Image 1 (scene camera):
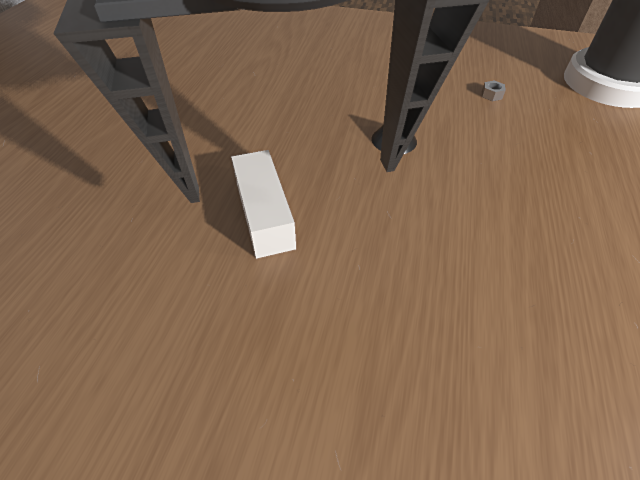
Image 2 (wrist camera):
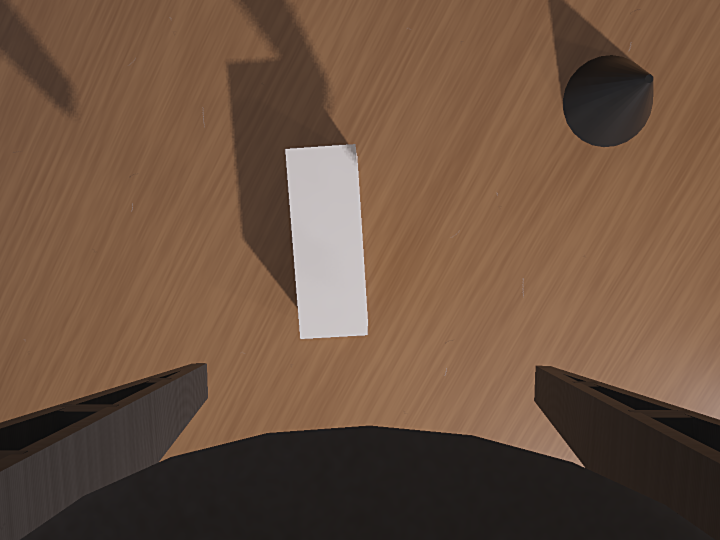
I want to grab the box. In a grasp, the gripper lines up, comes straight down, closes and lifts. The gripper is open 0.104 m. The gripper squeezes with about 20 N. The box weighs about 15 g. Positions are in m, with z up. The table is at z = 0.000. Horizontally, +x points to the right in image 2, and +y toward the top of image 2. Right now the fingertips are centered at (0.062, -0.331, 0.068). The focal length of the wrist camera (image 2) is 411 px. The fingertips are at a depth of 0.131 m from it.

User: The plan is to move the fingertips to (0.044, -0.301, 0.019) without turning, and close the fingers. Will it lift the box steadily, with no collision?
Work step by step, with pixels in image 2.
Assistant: Open fingertips: (208, 271) and (449, 272)
Their height above the table: 0.019 m
Way in: clear.
The fingers overlap it by 0.008 m from their tips.
Width at the pads: 0.028 m
Once gripped, the pads press on it head-on.
Weight: about 15 g
Center of mass: (330, 242), 0.012 m horizontally from the middle of where it's gripped
The pads can hold that.
Answer: Yes

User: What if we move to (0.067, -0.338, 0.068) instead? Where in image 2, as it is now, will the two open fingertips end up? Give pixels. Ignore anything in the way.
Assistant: (223, 399) and (550, 402)

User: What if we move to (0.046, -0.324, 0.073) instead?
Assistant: (149, 361) and (490, 363)

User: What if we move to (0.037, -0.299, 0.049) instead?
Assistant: (155, 273) and (445, 273)

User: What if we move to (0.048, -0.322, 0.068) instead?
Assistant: (164, 351) and (492, 353)

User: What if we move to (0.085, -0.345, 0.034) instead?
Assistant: (298, 382) and (558, 384)

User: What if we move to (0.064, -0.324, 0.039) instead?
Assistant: (240, 336) and (511, 338)

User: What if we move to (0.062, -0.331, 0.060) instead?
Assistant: (216, 372) and (525, 375)

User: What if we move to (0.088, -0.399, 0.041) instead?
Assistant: (305, 520) and (568, 525)
